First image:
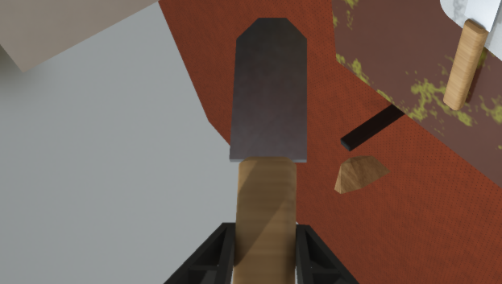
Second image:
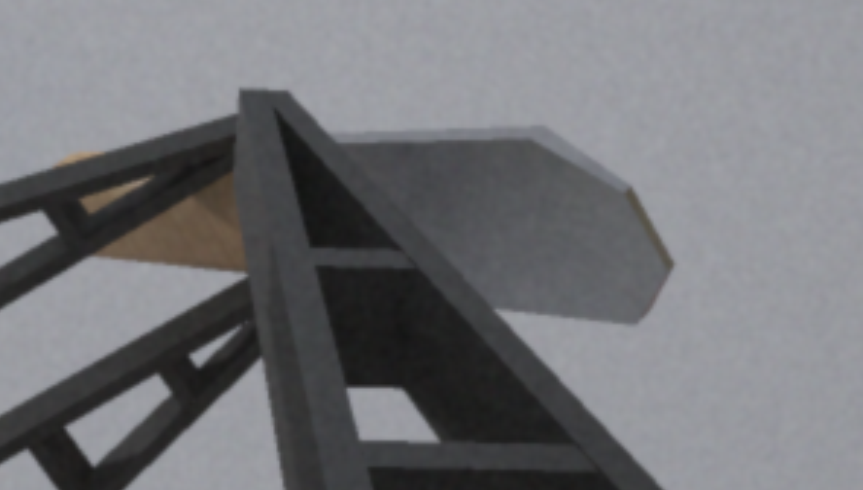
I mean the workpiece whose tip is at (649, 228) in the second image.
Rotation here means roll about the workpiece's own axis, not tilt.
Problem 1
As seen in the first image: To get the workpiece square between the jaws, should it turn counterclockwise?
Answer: no
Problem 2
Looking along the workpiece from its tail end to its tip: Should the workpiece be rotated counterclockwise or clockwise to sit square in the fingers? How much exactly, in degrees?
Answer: clockwise, 4.0 deg
